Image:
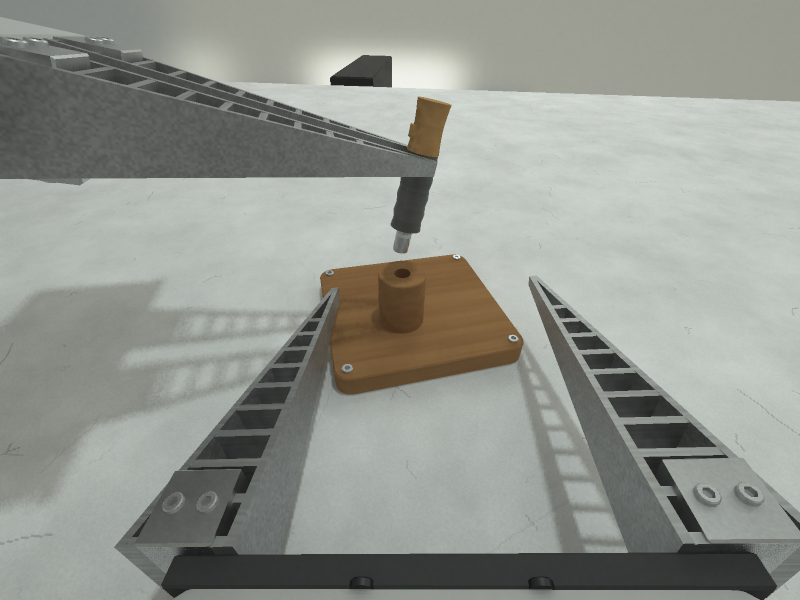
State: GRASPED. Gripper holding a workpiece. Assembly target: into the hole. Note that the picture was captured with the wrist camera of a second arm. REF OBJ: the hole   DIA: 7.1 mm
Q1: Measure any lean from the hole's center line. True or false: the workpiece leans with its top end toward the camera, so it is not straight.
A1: False

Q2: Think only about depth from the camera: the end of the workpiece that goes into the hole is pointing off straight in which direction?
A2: Toward the camera

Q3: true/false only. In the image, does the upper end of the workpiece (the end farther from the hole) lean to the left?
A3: false

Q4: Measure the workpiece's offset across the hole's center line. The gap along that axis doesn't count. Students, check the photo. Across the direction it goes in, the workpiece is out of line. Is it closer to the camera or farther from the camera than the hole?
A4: Closer

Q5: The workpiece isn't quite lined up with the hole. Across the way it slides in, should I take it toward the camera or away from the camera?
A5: away
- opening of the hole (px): (402, 273)
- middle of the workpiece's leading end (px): (400, 250)
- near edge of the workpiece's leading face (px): (400, 253)
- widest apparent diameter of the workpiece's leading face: 15 px
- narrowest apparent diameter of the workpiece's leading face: 6 px
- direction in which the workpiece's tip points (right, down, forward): [-0.21, 0.83, 0.51]
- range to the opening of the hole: 16.4 cm
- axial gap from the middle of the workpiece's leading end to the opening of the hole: 0.012 m
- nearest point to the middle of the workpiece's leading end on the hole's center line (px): (402, 248)
